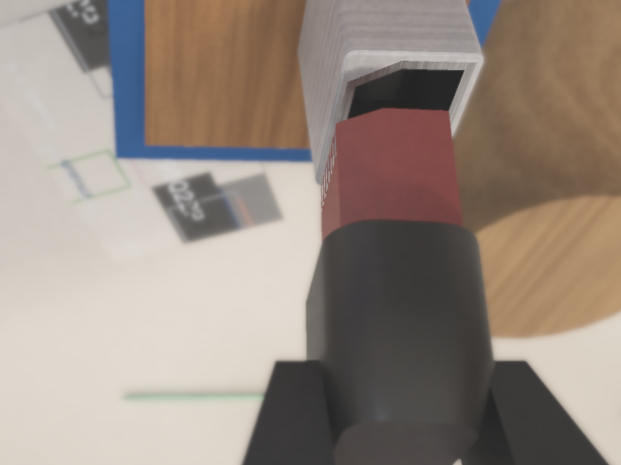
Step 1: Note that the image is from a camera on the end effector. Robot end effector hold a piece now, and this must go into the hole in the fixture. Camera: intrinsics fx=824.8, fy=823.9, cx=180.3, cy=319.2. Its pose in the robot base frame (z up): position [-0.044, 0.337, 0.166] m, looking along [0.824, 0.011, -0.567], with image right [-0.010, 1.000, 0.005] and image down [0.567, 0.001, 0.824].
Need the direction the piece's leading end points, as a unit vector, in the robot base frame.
[-0.12, 0.06, -0.99]

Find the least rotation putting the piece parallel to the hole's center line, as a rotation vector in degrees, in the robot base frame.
[-4, -7, 0]

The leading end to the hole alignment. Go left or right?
right

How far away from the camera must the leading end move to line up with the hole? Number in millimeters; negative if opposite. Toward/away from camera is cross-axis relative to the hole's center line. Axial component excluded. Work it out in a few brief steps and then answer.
Leading end at (377, 158), hole at (393, 127)
Gap along the axis ≈ 7.7 mm
Pushed straight in, it lands at (367, 110)
Its miss has a component of 22.9 px towards the camera
Scale that way ≈ 6.39 px/mm
Offset = 22.9 / 6.39 = 3.6 mm
So: 3.6

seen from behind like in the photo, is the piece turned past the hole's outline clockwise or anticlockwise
anticlockwise

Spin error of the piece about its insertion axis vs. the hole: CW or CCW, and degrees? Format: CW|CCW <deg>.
CCW 2

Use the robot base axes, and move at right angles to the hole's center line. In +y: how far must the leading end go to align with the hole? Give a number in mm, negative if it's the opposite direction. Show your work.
Move right ≈ 2.4 mm, along [-0.35, 0.94, 0.00]
Move away from the camera ≈ 3.6 mm, along [0.94, 0.35, 0.00]
y: 2.4 × 0.94 + 3.6 × 0.35 = 3.5 mm
So: 3.5

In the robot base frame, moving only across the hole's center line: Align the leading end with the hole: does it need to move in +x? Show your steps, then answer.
Move right ≈ 2.4 mm, along [-0.35, 0.94, 0.00]
Move away from the camera ≈ 3.6 mm, along [0.94, 0.35, 0.00]
x: 2.4 × -0.35 + 3.6 × 0.94 = 2.5 mm
So: yes

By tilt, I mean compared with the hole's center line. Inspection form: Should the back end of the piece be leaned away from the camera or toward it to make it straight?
The back end should be leaned 5° toward the camera.

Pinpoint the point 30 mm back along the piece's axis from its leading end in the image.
(394, 417)

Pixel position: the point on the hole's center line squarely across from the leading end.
(403, 175)

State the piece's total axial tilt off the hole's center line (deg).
8°
